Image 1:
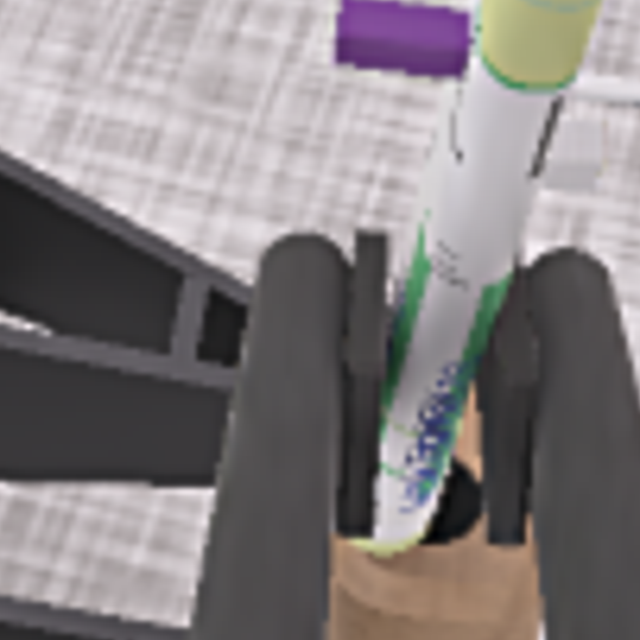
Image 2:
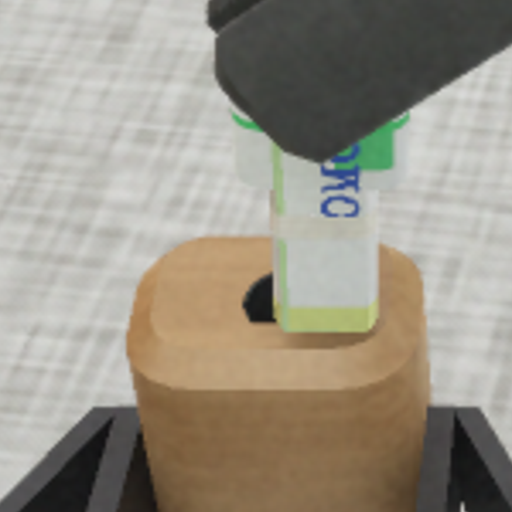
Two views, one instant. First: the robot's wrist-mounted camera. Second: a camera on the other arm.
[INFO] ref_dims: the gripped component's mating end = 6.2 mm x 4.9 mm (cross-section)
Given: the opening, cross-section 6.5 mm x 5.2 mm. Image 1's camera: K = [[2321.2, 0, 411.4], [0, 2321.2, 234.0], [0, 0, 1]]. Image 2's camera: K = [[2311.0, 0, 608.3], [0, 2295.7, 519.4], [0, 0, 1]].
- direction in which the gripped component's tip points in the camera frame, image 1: [-0.14, 0.54, 0.83]
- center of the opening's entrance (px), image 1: (430, 498)
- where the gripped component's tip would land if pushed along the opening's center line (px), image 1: (379, 521)
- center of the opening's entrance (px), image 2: (298, 300)
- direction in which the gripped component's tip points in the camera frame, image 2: [-0.06, 0.76, 0.65]
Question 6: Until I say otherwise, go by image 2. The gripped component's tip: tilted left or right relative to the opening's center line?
left
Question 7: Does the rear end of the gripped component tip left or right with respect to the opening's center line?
right
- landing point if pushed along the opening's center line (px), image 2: (328, 333)
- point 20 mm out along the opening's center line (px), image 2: (263, 25)
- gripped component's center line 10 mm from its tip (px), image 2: (322, 173)
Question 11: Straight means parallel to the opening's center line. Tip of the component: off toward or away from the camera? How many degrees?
Toward, 4.9°
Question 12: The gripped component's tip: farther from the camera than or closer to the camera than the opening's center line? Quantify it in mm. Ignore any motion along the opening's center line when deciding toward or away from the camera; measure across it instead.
closer, 3.3 mm
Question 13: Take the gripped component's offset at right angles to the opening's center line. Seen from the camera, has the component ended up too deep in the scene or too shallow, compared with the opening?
Too shallow
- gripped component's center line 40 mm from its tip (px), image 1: (490, 136)
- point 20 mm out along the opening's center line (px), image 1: (452, 315)
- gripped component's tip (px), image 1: (380, 510)
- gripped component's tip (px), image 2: (326, 315)
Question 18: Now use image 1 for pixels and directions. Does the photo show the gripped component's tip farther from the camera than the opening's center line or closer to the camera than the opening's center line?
closer
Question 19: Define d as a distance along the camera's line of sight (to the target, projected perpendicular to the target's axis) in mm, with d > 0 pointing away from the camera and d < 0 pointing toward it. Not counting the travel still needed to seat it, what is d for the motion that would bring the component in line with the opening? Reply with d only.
2.0
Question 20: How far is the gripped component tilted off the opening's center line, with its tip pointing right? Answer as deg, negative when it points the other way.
-5.5
